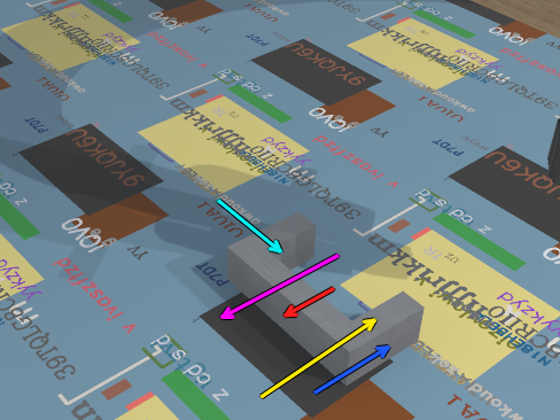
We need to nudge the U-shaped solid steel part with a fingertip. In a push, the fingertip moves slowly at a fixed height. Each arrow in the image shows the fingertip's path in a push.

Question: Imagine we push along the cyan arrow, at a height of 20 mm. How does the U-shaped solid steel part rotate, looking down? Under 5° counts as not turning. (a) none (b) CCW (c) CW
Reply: a
